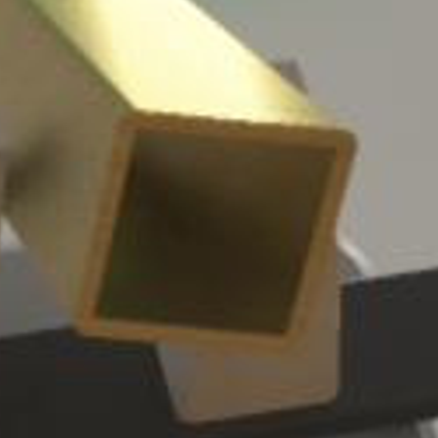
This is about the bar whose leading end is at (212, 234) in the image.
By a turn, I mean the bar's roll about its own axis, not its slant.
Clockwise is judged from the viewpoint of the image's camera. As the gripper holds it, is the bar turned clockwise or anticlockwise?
Clockwise
